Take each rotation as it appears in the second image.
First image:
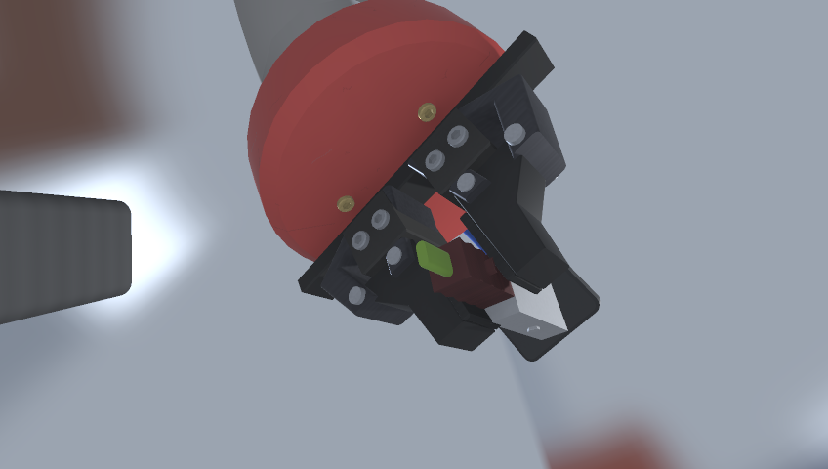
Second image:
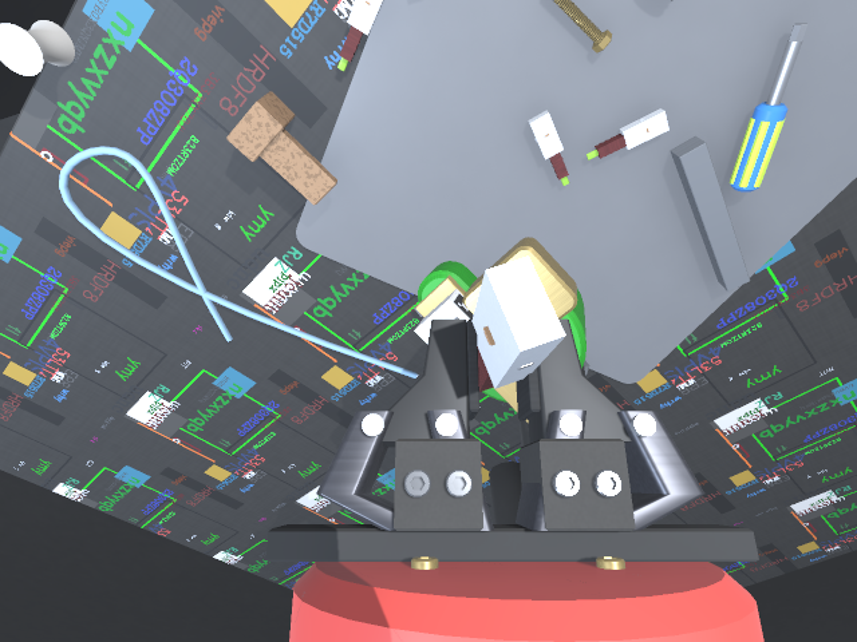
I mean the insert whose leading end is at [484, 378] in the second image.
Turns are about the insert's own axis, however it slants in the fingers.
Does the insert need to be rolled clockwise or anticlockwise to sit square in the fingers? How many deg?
20° clockwise
